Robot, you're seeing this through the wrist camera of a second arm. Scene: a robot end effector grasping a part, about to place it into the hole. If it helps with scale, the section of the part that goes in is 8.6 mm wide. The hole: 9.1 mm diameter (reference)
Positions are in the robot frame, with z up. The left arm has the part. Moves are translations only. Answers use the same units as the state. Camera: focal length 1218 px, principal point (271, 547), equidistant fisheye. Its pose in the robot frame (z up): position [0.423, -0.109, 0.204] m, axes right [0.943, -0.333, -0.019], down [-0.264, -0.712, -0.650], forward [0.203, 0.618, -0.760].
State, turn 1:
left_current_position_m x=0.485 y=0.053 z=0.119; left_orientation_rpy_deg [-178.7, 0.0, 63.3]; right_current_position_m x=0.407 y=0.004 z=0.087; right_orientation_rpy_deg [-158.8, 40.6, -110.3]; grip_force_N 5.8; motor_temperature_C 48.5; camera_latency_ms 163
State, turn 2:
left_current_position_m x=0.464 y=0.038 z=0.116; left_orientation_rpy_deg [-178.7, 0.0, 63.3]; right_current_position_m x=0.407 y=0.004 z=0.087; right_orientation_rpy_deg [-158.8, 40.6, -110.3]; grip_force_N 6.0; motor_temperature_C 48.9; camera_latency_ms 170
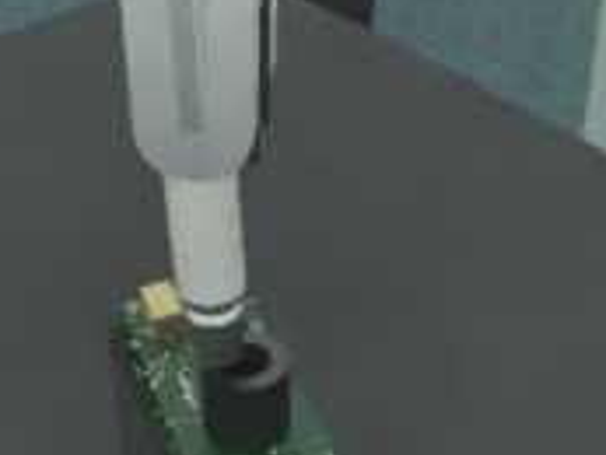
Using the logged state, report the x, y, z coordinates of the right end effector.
x=0.407 y=0.004 z=0.087
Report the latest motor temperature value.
48.9 C
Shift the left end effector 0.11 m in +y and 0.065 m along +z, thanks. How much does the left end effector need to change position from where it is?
x=0.000 y=0.110 z=0.065
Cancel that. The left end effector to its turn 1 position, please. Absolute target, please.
x=0.485 y=0.053 z=0.119
